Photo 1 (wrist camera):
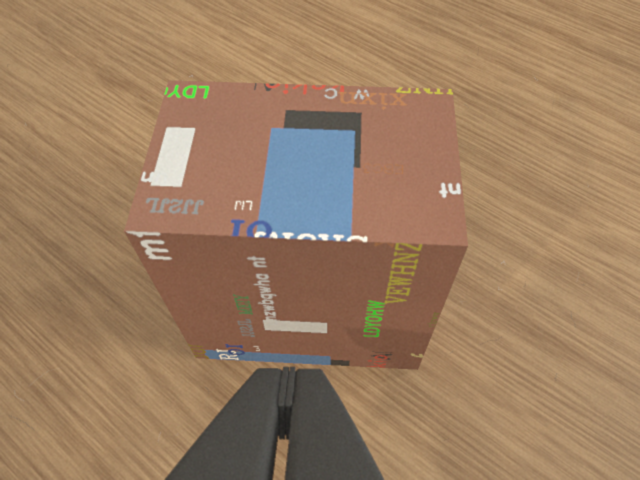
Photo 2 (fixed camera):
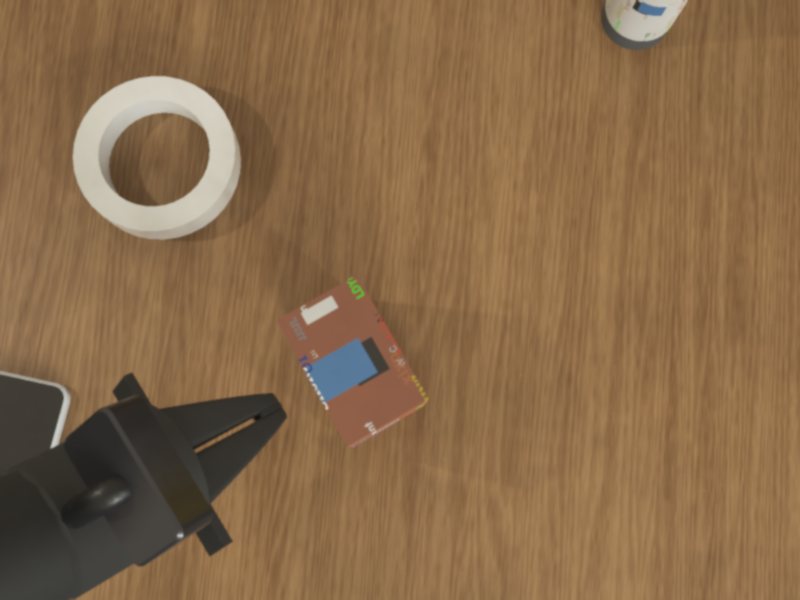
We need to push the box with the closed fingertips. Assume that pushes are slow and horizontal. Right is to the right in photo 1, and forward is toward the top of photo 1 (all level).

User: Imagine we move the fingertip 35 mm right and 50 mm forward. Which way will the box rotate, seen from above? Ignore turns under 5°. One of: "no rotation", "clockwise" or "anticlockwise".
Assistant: anticlockwise

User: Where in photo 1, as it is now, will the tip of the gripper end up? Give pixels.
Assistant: (406, 225)

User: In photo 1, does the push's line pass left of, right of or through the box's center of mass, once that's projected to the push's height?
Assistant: Right of it

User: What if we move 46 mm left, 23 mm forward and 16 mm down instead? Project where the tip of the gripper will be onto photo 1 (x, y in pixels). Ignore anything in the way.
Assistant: (149, 327)

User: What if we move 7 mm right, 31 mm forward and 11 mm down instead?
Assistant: (318, 295)

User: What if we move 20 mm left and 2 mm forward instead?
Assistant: (215, 375)

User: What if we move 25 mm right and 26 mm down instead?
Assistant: (374, 409)

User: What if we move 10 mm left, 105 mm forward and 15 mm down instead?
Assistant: (275, 131)

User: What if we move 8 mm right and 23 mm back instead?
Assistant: (317, 475)

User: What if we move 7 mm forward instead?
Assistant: (290, 357)
